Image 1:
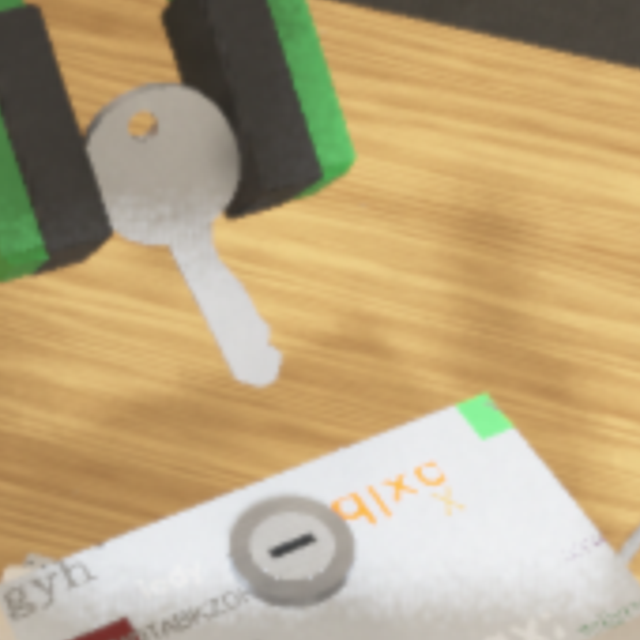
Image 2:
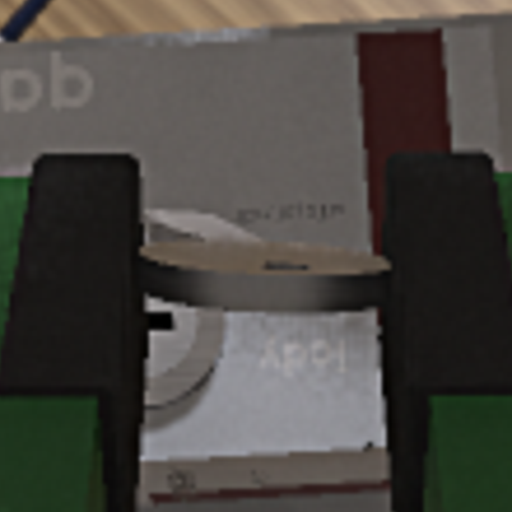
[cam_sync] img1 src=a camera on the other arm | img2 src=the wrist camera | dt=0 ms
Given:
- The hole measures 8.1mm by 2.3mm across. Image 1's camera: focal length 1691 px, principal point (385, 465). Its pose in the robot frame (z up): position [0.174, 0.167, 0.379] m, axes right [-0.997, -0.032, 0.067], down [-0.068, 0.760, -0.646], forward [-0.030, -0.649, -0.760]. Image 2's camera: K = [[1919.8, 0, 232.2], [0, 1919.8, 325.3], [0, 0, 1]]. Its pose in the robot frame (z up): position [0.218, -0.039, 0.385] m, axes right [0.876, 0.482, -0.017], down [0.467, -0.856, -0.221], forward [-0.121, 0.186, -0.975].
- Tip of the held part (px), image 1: (266, 380)
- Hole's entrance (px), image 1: (292, 545)
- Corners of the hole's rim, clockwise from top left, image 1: (266, 549), (310, 531), (317, 541), (273, 559)
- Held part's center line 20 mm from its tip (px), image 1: (209, 264)
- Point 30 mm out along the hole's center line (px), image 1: (297, 422)
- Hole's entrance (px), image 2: (139, 322)
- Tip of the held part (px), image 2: (167, 220)
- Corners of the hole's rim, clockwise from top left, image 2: (105, 314), (173, 310), (173, 329), (106, 333)
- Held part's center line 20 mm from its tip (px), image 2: (216, 248)
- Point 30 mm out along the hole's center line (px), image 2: (121, 258)
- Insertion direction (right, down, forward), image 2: [0.02, 0.22, 0.98]
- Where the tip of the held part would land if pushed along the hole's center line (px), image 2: (185, 316)
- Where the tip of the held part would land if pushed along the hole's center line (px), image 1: (263, 559)
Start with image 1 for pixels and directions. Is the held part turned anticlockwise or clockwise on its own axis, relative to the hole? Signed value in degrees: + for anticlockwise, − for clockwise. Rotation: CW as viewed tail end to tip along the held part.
-3.1
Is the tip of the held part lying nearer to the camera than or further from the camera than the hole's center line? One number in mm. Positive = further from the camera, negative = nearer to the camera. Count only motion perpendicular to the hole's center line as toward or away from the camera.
-2.9
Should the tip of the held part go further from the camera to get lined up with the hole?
Yes
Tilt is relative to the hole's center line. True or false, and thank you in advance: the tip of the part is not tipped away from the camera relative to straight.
True
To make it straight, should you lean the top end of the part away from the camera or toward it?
toward
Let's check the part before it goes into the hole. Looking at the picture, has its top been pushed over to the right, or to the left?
Left
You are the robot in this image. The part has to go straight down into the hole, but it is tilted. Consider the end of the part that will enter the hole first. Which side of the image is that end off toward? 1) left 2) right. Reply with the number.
2
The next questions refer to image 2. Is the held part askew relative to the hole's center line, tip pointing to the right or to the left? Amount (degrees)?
15.3 degrees left
